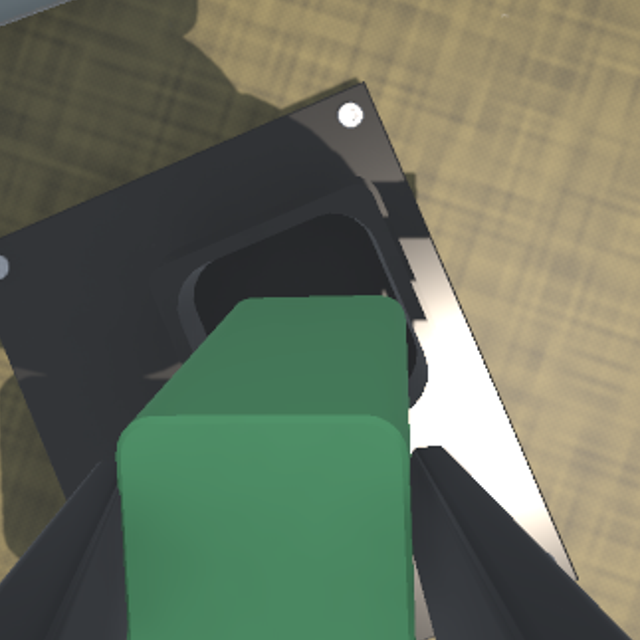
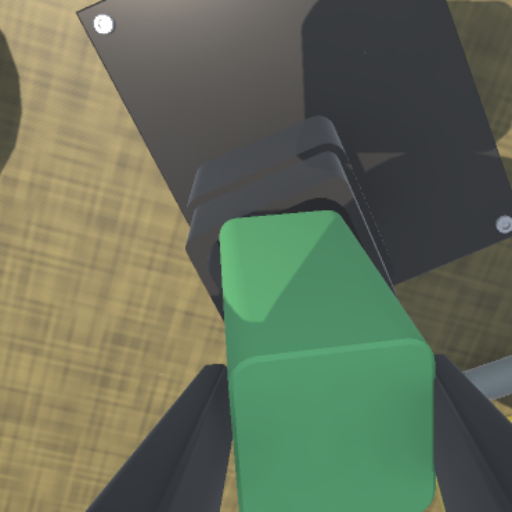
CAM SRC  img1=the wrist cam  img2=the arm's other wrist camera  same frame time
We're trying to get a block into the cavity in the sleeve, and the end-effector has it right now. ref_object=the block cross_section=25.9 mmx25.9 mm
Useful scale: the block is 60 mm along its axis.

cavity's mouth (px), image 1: (301, 338)
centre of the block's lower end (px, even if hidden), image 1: (319, 382)
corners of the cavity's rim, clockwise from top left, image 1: (163, 281), (358, 199), (443, 397), (245, 478)
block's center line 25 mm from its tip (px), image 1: (302, 435)
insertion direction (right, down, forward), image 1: [0.06, 0.01, 1.00]
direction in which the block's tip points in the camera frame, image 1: [0.14, -0.08, 0.99]
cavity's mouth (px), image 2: (296, 280)
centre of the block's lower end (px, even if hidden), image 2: (285, 272)
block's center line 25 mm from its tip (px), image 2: (300, 323)
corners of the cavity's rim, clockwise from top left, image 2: (196, 247), (337, 187), (391, 311), (259, 366)
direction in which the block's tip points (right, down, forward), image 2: [-0.16, -0.23, 0.96]
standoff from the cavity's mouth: 7 mm
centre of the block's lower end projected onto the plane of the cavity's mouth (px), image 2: (283, 258)
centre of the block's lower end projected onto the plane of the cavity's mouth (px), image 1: (319, 374)
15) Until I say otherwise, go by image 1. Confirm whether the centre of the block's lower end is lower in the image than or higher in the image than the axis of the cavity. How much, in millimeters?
6 mm lower
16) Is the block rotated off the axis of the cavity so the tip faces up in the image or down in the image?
up
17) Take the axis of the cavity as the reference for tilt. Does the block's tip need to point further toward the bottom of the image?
Yes
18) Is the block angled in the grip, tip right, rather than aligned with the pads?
yes
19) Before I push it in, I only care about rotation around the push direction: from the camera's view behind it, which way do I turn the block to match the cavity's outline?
Counterclockwise
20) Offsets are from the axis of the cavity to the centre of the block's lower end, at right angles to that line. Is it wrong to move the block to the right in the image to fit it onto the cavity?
Yes
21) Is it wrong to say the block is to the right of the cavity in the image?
No
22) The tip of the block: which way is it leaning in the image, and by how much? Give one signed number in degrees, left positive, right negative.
-4°
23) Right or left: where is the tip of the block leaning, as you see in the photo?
right
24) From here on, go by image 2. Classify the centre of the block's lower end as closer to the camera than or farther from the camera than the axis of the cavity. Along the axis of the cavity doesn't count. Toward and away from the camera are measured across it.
closer
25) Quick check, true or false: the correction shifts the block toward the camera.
False
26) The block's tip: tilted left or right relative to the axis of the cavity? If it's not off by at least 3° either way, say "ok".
left
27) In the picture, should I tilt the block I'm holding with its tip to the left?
No
